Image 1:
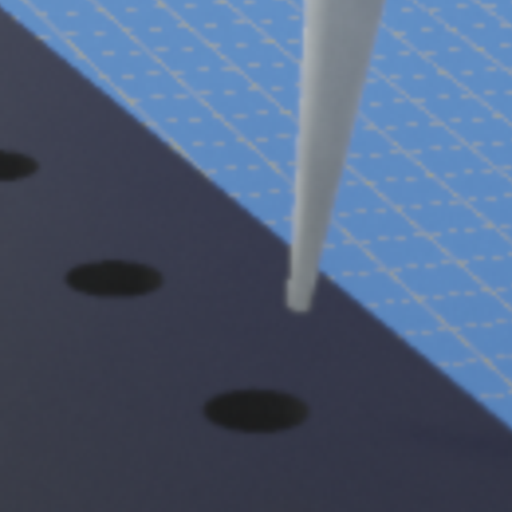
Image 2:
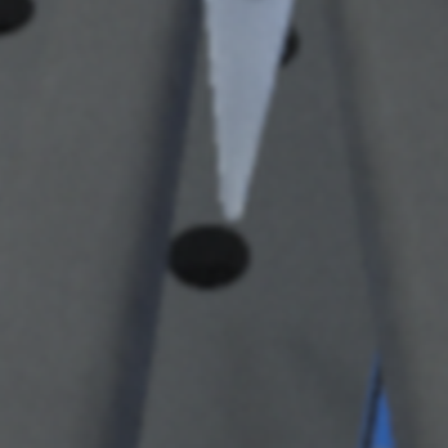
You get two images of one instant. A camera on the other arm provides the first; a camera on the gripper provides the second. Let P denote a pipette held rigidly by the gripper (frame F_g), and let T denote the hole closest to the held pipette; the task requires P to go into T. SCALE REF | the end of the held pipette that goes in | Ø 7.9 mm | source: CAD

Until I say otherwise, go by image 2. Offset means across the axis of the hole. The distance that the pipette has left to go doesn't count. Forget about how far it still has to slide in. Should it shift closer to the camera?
No
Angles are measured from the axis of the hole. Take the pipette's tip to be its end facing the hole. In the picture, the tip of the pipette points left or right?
left
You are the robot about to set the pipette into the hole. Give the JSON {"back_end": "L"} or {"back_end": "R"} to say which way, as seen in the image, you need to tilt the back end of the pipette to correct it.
{"back_end": "L"}
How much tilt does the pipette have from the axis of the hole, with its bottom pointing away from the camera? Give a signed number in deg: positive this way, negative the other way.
5
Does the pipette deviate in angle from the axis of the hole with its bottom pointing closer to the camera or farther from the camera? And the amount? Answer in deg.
farther, 5°
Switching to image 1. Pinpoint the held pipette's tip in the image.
[298, 306]
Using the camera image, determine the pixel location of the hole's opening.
[256, 410]
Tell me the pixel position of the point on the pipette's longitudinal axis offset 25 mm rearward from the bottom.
[341, 22]
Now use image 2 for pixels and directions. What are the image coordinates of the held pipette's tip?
[231, 212]
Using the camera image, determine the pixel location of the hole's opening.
[208, 256]
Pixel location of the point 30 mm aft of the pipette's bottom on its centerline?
[247, 18]
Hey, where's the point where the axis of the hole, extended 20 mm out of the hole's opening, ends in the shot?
[202, 128]
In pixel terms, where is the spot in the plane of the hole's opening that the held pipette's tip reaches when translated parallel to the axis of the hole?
[233, 270]
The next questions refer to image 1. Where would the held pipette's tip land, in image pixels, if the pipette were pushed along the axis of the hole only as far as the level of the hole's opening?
[294, 411]
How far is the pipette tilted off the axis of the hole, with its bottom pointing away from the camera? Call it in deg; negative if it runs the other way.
2
